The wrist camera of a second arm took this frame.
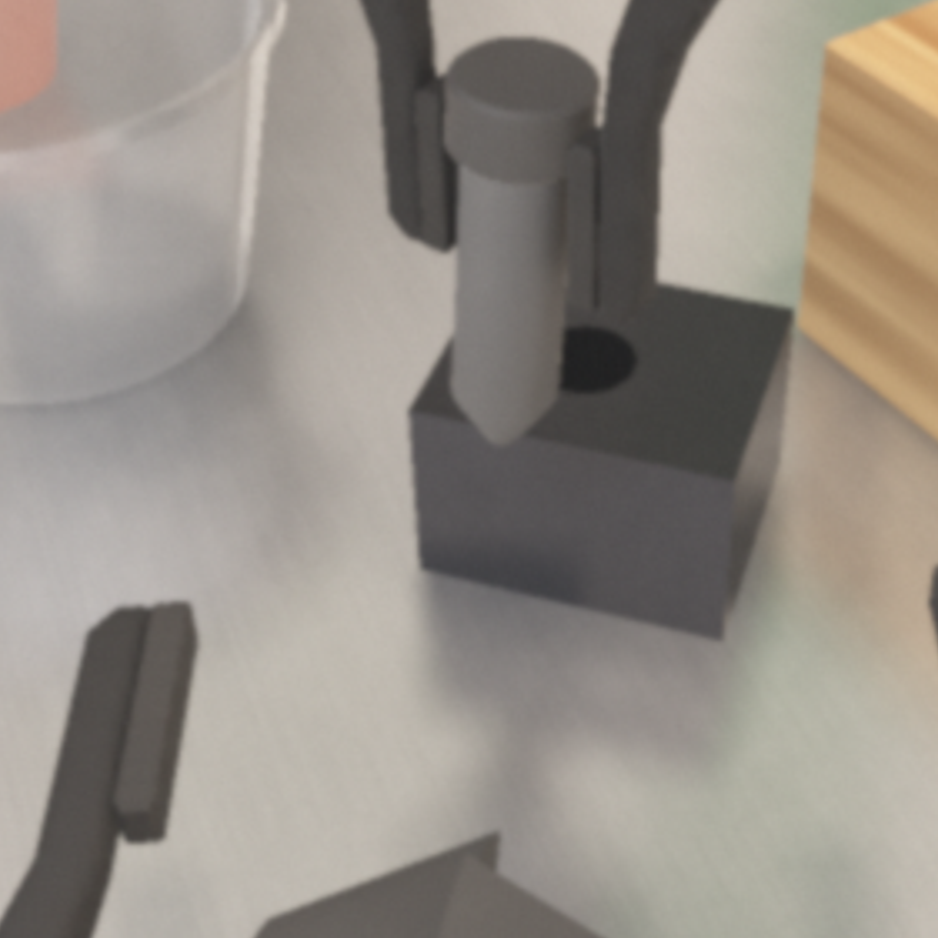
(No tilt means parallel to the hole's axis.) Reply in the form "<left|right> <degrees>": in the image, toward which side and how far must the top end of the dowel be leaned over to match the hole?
left 4

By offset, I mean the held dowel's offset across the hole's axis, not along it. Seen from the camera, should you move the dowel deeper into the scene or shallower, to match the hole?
Deeper

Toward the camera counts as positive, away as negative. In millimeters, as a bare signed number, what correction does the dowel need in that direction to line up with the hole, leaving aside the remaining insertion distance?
-10.1

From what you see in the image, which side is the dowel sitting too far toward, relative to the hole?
The left

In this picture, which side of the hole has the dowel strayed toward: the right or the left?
It has strayed toward the left.

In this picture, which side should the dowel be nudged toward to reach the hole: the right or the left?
It should be nudged toward the right.
